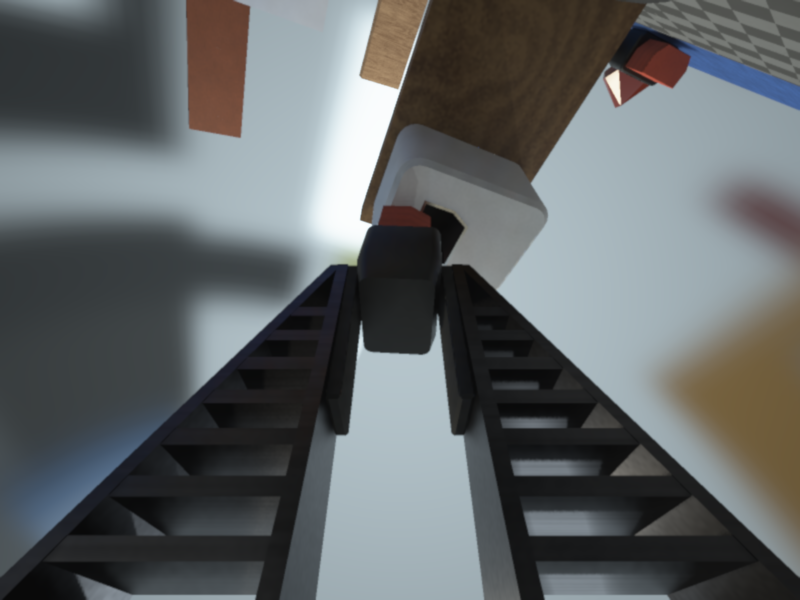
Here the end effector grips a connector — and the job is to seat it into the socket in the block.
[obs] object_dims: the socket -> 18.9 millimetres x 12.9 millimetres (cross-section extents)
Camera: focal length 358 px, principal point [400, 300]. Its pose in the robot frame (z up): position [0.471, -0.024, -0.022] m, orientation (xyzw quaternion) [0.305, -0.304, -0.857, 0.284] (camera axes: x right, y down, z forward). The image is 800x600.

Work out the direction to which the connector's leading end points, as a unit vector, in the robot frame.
[-0.78, 0.62, 0.07]
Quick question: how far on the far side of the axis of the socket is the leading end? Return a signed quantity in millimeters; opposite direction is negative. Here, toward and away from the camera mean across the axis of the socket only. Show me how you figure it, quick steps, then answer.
Leading end at [406, 237], socket at [434, 239]
Gap along the axis ≈ 3.2 mm
Pushed straight in, it lands at [406, 231]
Its miss has a component of 10.6 px closer to the camera
Scale that way ≈ 3.05 px/mm
Offset = 10.6 / 3.05 = 3.5 mm
Answer: -3.5
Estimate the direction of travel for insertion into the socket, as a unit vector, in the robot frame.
[-0.72, 0.70, 0.00]
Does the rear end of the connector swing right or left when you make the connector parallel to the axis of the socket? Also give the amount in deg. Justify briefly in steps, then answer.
Leading end at [406, 237]
30 mm back along its center line: [398, 304]
If it were straight, that would be at [408, 315]
The difference has a component of 8.5 px left
At about 4.81 px/mm, that's 8.5 / 4.81 = 1.8 mm
Its rear end leans asin(1.8 / 30) = 3° that way, so its leading end points right
Answer: 3° right
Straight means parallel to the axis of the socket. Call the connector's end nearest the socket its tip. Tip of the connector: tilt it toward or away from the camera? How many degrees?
Toward, 6°
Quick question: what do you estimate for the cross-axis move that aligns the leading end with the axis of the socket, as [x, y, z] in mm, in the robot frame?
[-5.8, -6.0, -0.3]
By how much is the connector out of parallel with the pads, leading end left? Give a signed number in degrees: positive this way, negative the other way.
-4
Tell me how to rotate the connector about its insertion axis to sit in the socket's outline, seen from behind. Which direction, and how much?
Clockwise, 21 degrees
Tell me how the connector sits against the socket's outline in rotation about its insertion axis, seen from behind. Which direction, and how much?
Counterclockwise, 21 degrees
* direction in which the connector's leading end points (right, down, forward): [0.07, -0.59, 0.80]
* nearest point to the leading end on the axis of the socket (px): [434, 246]
